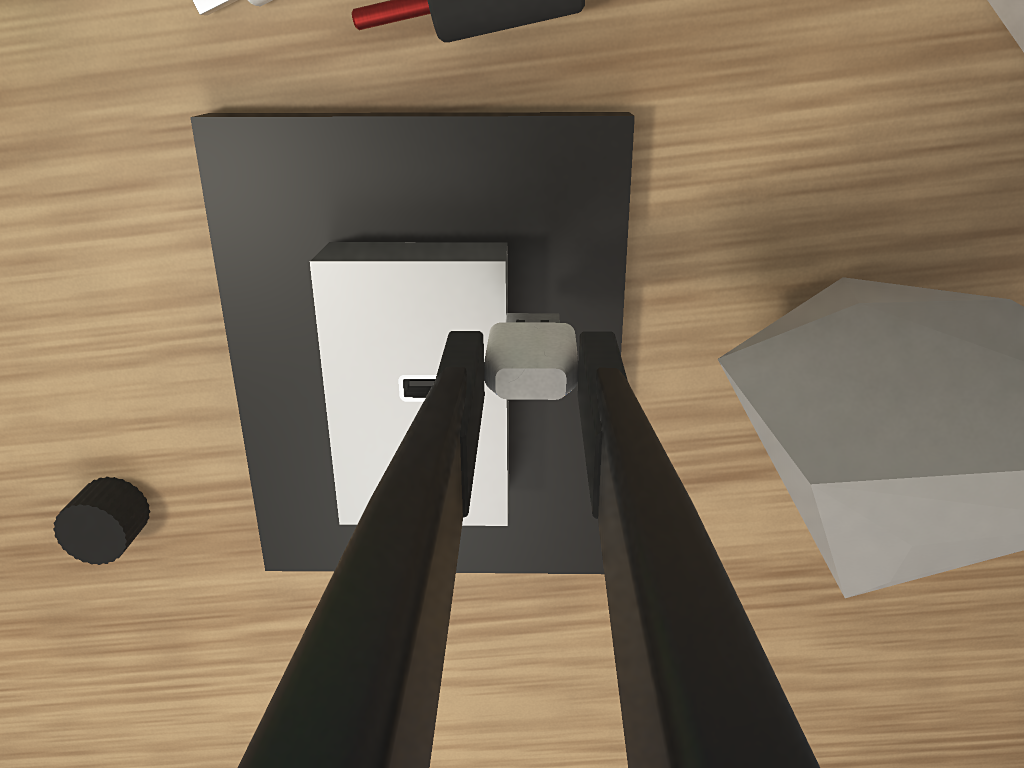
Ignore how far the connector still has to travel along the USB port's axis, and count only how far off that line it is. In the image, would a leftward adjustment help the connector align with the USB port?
Yes
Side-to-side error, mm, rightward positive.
21.6 mm
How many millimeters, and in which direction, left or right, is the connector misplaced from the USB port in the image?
21.6 mm, right
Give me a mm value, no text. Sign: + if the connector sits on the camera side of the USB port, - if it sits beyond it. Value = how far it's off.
22.1
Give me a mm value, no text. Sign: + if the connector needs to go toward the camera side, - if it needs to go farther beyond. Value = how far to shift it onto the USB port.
-22.1
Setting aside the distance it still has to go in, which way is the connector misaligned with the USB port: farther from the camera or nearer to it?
Nearer
